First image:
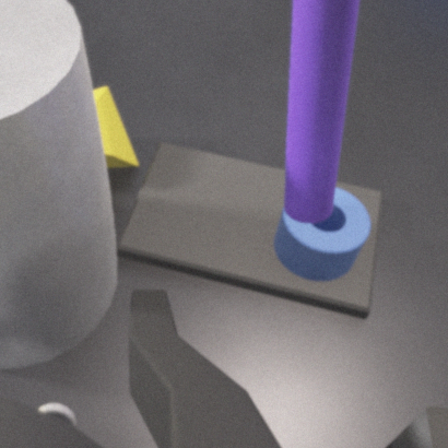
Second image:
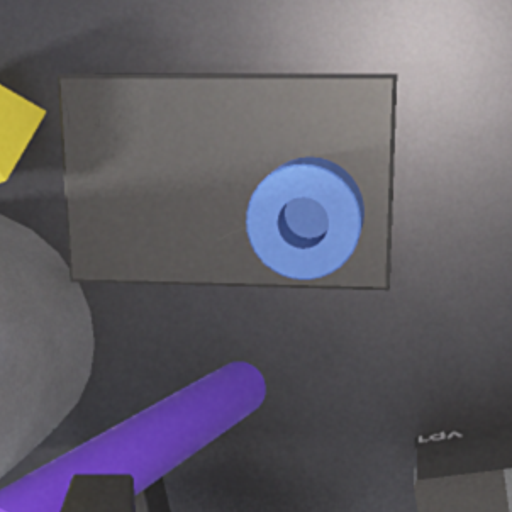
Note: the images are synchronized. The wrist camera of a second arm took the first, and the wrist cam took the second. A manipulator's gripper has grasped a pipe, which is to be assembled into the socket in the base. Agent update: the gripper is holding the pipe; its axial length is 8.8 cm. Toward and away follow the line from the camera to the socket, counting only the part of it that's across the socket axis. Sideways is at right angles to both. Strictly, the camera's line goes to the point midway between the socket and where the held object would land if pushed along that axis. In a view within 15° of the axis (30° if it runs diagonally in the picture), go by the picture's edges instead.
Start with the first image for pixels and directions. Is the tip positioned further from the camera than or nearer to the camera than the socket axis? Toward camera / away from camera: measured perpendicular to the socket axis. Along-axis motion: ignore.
nearer
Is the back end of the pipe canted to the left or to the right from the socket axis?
left
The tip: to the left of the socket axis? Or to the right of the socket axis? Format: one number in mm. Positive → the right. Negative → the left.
-4.8
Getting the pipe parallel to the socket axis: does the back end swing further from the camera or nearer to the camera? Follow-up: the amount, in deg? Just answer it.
4 degrees nearer
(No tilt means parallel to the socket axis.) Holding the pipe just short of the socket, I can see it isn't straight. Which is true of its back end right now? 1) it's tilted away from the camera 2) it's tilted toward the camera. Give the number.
1
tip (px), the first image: [308, 206]
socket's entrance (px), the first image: [326, 216]
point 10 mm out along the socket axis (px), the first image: [336, 192]
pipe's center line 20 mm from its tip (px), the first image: [315, 127]
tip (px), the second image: [240, 387]
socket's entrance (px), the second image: [303, 223]
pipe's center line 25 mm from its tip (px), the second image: [191, 418]
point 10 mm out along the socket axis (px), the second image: [297, 231]
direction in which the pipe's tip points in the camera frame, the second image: [0.31, -0.23, 0.92]
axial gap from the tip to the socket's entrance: 30.9 mm
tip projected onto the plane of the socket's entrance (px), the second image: [262, 344]
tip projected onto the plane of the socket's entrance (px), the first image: [280, 286]
